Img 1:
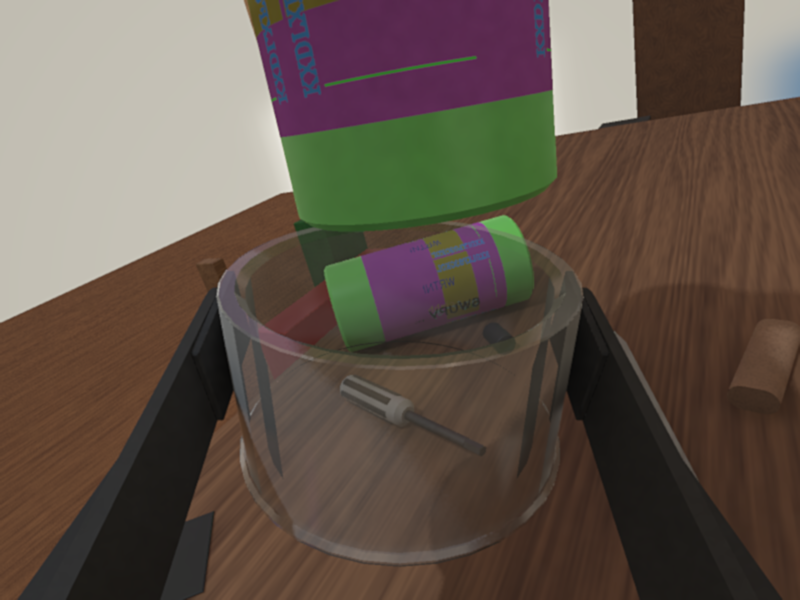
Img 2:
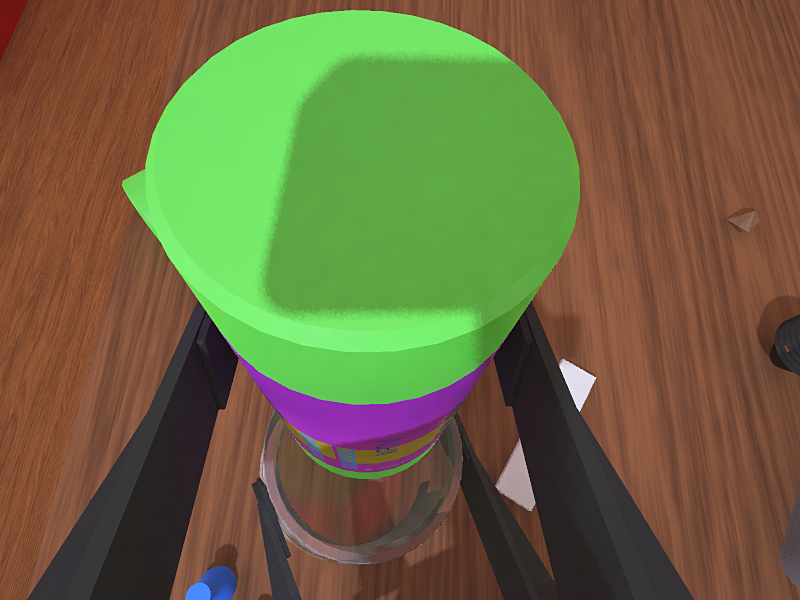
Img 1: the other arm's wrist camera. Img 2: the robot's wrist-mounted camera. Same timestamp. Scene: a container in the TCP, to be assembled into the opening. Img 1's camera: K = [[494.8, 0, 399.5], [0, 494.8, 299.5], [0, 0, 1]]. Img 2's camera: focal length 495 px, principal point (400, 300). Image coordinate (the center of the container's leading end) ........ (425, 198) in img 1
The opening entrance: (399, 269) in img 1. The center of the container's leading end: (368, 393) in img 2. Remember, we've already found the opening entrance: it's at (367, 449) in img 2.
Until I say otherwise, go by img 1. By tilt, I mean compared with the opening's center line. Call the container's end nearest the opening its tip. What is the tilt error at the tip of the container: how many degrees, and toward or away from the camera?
5° toward the camera
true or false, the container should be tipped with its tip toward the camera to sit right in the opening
false
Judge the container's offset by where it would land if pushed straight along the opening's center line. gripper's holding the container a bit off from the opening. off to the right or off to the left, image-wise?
to the right
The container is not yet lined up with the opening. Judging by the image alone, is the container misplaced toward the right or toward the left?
Toward the right
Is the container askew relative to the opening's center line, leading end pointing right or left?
right
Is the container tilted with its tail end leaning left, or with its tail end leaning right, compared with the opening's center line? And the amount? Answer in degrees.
left, 9°
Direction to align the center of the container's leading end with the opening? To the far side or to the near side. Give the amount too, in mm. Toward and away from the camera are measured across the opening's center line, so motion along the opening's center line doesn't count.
near side, 19.2 mm
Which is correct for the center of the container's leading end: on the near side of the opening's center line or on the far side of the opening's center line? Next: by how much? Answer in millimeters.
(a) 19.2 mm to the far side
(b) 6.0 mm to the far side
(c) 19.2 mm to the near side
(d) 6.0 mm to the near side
a
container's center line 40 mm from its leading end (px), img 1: (401, 27)
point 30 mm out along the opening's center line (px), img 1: (399, 137)
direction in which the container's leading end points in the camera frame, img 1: [0.16, 0.92, 0.36]
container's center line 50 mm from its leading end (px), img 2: (368, 350)
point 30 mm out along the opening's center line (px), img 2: (383, 436)
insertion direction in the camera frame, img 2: [-0.24, 0.42, 0.87]
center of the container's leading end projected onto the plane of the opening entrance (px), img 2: (362, 400)
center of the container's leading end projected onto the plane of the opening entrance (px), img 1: (424, 242)
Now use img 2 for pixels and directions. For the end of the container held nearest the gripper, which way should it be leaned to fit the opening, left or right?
right
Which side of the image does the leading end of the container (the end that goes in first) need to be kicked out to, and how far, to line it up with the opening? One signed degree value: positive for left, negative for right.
11°
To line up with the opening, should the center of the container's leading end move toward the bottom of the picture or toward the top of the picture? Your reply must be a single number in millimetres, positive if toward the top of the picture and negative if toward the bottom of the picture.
-20.0
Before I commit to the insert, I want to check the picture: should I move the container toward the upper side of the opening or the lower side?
Move it toward the lower side in the picture.
